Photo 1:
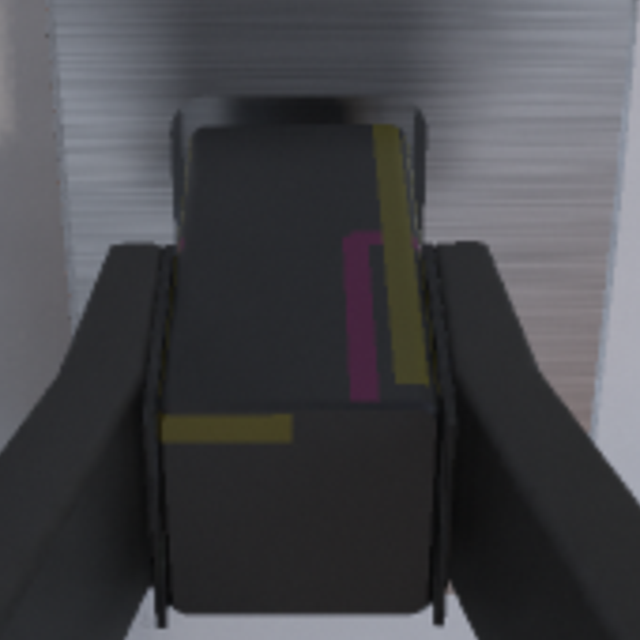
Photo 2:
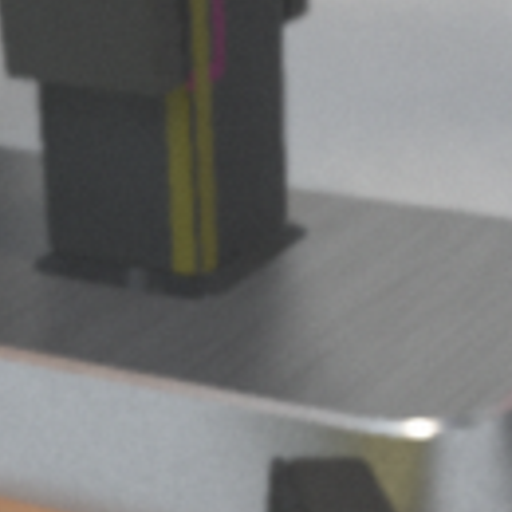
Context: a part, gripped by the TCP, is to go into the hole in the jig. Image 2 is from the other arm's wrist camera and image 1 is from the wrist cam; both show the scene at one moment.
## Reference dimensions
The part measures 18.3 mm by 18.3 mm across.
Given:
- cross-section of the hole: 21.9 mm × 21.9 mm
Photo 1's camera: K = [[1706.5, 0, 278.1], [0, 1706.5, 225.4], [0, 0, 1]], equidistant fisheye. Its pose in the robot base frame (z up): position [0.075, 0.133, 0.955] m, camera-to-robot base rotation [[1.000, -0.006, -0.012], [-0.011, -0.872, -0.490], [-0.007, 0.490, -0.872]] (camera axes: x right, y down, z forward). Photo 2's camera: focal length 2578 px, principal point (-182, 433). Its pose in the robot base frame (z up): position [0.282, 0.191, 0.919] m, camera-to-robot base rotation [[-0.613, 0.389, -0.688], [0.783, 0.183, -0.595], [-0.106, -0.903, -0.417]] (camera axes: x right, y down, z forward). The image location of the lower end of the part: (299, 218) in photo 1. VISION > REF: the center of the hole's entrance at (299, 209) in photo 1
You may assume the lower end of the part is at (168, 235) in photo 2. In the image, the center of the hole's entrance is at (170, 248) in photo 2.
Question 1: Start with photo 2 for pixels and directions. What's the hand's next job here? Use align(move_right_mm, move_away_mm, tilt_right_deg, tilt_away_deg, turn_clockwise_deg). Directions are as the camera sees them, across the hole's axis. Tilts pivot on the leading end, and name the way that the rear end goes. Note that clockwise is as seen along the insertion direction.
align(0.1, -0.1, 0, 0, 0)
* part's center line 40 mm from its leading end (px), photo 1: (299, 507)
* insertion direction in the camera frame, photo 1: [0.01, -0.49, 0.87]
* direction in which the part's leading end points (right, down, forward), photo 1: [0.01, -0.49, 0.87]
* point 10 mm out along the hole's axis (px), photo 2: (165, 154)
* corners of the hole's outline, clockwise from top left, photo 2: (19, 270), (134, 198), (320, 226), (210, 303)
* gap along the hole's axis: 1 mm
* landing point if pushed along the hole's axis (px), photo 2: (169, 248)
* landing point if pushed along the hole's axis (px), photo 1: (299, 210)
